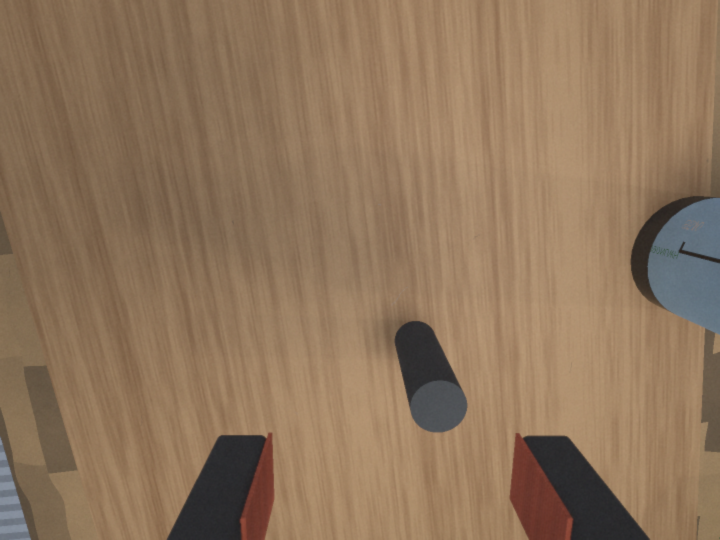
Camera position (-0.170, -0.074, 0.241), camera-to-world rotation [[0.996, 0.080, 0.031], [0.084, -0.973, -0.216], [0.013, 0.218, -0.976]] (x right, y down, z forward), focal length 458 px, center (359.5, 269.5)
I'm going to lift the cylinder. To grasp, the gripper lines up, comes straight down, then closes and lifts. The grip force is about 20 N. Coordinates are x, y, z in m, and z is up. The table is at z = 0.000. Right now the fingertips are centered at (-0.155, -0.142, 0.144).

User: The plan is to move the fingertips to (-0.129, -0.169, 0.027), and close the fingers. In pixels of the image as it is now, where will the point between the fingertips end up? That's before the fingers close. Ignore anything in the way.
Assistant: (419, 368)

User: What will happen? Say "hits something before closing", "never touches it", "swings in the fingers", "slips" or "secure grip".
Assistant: secure grip

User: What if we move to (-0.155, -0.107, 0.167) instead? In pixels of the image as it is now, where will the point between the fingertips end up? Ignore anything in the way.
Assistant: (424, 374)

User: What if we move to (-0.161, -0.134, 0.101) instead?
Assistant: (365, 360)
